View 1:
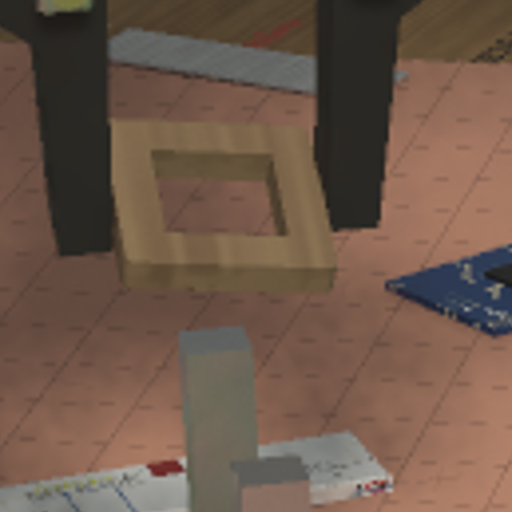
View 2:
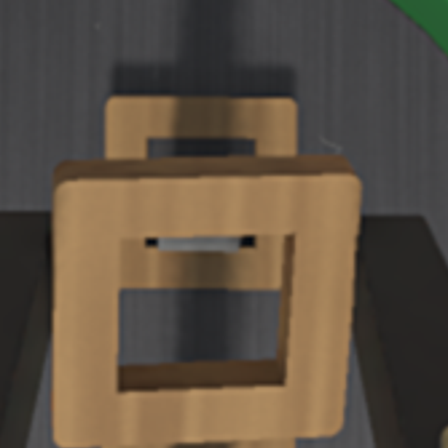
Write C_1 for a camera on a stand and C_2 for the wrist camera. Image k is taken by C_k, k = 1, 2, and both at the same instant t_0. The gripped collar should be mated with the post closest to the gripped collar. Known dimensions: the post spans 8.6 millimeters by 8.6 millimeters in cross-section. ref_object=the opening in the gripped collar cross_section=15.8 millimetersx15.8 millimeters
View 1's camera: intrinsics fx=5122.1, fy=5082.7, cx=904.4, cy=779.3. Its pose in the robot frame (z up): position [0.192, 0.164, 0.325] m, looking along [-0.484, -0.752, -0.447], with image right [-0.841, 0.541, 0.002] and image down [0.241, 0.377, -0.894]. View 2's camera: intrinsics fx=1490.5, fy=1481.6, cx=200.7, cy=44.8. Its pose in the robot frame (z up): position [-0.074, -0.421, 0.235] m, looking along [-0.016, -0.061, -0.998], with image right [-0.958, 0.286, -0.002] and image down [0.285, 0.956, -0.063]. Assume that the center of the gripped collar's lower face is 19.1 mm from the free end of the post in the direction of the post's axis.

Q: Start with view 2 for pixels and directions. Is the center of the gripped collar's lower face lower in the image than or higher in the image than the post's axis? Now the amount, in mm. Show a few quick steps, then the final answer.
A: Leading end at [198, 288], post at [199, 210]
Gap along the axis ≈ 19.1 mm
Pushed straight on, it lands at [198, 270]
Its miss has a component of 60.0 px down in the image
Scale that way ≈ 9.37 px/mm
Offset = 60.0 / 9.37 = 6.4 mm
So: Lower, 6.4 mm
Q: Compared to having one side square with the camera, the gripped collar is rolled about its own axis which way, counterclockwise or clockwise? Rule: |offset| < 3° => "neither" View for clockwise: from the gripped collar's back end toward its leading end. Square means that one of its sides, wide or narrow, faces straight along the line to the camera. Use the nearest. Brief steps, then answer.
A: Across its leading end, its midline runs from [52, 293] to [340, 284]
Square to the camera, that would run from [57, 328] to [337, 249]
So it's rolled about 16° clockwise
So: Clockwise
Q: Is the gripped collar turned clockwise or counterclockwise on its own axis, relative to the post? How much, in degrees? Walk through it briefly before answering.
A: Across its leading end, its midline runs from [52, 293] to [340, 284]
Matched to the post, that would run from [52, 293] to [340, 284]
So it's rolled about 0°
So: 0°
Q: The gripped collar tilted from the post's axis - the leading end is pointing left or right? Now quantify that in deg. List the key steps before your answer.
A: Leading end at [198, 288]
10 mm back along its center line: [213, 343]
If it were straight, that would be at [197, 300]
The difference has a component of 15.7 px right
At about 11.44 px/mm, that's 15.7 / 11.44 = 1.4 mm
Its back end leans asin(1.4 / 10) = 8° that way, so its leading end points left
So: Left, 8°
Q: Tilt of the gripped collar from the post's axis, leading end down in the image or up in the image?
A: Up
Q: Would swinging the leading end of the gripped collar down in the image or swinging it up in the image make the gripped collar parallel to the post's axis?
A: Down
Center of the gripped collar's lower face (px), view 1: [213, 220]
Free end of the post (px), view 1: [214, 340]
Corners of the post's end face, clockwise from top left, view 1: [177, 331], [242, 325], [252, 348], [186, 355]
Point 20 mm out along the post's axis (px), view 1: [205, 197]
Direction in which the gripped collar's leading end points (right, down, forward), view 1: [-0.24, 0.66, 0.71]
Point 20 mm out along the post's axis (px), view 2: [198, 221]
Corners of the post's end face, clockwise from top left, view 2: [159, 170], [240, 171], [239, 251], [158, 250]
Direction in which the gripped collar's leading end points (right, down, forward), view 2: [-0.14, -0.33, 0.93]
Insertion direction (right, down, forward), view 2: [0.00, 0.06, 1.00]
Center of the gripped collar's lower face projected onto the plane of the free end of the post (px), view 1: [222, 357]
